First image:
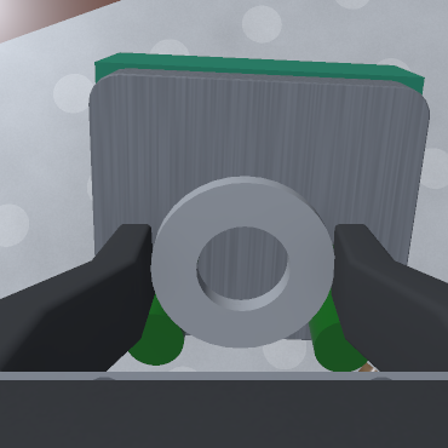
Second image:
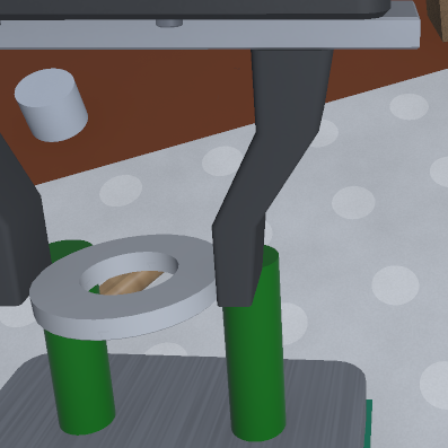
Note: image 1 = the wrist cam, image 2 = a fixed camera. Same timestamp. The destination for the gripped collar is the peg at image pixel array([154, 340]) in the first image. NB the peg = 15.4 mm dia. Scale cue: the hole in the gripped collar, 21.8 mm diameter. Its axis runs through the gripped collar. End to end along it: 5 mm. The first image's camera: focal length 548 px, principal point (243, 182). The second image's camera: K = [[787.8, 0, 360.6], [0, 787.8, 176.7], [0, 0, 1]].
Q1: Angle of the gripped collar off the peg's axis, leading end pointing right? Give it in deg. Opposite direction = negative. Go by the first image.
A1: -3
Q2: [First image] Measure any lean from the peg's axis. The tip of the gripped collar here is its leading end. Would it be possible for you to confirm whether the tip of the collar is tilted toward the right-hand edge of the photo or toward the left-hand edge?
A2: It is tilted toward the left-hand edge.
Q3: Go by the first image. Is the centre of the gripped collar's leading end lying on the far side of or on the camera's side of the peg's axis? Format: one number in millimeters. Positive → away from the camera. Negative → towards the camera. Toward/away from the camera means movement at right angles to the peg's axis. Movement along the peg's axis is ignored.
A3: -27
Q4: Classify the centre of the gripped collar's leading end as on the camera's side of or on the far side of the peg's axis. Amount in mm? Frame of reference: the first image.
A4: camera's side, 27 mm
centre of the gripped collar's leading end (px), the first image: (242, 260)
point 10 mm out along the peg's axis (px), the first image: (147, 364)
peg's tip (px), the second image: (248, 256)
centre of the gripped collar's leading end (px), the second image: (133, 291)
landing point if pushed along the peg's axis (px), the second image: (134, 301)
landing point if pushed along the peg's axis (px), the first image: (242, 255)
